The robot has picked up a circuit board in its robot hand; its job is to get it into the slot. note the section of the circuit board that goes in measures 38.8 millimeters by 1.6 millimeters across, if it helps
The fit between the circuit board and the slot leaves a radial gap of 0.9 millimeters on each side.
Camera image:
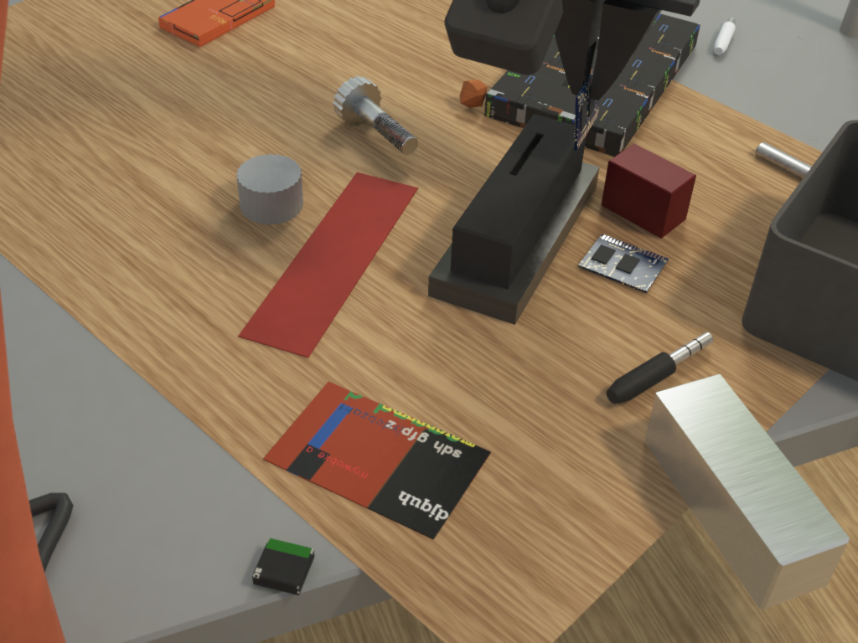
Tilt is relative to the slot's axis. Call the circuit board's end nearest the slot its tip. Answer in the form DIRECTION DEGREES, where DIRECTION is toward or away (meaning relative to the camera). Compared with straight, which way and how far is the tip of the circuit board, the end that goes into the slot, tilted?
toward 3.3
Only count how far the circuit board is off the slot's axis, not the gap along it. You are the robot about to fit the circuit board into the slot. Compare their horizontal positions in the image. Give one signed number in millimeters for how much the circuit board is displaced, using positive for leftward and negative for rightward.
-29.7 mm
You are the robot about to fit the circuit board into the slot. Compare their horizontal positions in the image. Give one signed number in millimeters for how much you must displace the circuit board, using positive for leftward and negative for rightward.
+29.7 mm
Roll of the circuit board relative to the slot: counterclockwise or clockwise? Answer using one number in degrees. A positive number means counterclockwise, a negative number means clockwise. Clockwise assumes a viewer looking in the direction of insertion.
1.8
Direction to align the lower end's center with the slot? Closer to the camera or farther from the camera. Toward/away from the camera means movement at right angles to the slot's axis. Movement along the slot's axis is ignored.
closer
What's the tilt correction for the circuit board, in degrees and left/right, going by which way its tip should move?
5.5° left
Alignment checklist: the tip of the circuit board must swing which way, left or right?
left
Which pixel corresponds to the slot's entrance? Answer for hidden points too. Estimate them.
(526, 153)
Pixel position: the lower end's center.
(586, 131)
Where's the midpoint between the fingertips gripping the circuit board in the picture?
(587, 94)
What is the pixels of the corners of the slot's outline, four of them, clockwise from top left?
(537, 133), (543, 134), (515, 175), (509, 173)
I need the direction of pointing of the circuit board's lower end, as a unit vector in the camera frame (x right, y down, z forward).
[0.06, 0.77, 0.64]
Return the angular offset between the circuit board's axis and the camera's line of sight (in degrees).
59.5°
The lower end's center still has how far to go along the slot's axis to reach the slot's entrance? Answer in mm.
10.6 mm
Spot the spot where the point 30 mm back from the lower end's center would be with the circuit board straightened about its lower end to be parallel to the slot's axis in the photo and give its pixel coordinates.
(593, 82)
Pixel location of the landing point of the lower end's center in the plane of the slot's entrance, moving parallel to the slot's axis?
(584, 148)
